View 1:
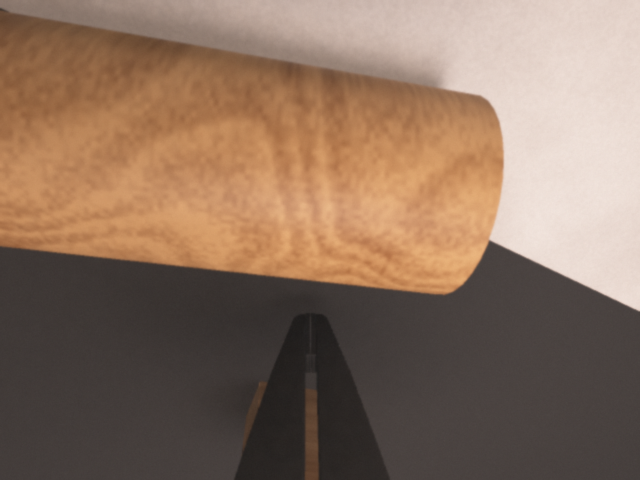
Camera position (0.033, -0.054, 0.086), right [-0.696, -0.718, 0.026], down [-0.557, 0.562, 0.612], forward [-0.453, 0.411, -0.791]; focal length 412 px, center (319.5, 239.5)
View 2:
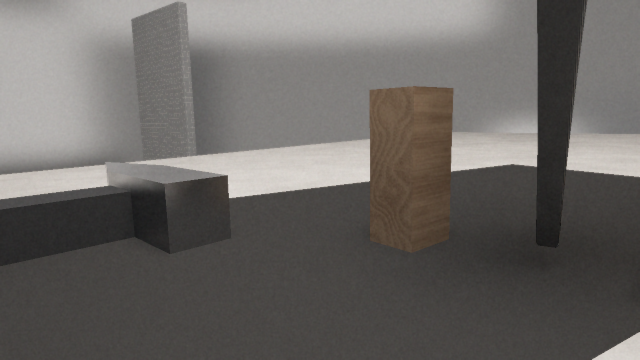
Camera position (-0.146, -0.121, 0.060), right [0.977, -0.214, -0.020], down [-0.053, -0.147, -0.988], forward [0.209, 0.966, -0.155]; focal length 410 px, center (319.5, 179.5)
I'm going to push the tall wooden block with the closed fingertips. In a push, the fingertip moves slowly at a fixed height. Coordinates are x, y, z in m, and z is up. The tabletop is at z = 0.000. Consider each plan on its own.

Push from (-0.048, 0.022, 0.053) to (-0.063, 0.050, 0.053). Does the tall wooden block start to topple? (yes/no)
yes

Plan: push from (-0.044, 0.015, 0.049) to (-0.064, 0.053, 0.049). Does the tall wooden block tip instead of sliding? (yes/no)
yes
